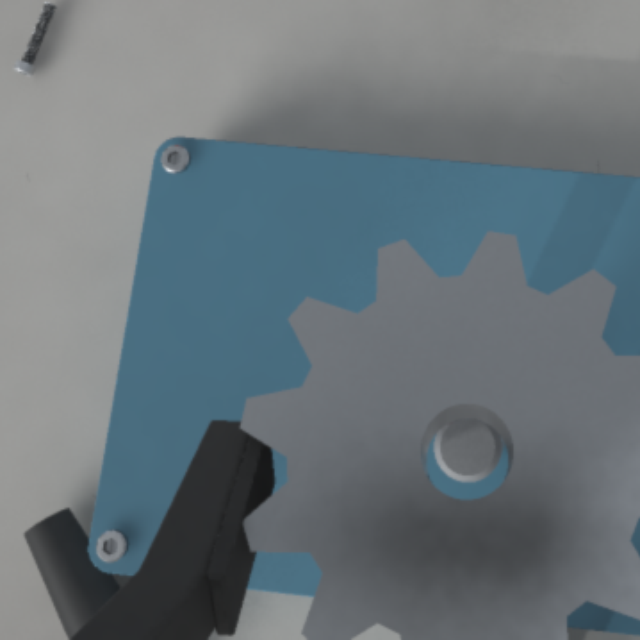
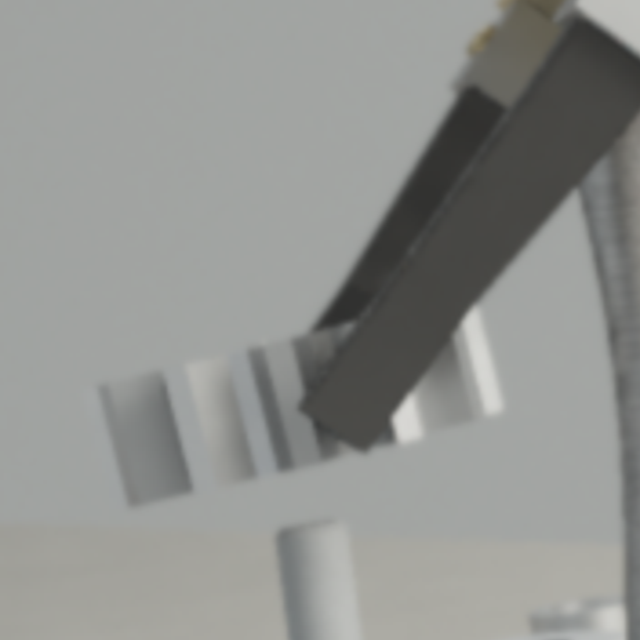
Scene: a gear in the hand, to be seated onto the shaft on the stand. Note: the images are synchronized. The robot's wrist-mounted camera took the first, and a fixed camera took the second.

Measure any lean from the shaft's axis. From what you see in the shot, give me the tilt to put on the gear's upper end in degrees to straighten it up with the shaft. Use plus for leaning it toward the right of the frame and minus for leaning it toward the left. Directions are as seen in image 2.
7°

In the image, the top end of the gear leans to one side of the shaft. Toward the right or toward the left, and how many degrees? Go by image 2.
Toward the left, 7°

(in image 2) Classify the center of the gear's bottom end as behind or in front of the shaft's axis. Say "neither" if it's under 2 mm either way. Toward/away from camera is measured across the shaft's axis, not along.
neither
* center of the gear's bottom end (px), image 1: (467, 460)
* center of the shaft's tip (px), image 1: (467, 447)
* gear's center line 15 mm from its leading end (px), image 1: (467, 452)
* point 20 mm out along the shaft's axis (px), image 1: (460, 453)
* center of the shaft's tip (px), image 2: (310, 525)
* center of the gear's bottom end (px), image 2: (310, 458)
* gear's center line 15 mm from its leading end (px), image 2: (285, 359)
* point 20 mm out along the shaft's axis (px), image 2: (292, 390)
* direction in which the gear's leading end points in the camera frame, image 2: [0.24, 0.97, 0.04]
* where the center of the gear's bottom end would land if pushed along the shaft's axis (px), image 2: (319, 523)
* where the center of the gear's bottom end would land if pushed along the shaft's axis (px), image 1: (470, 456)
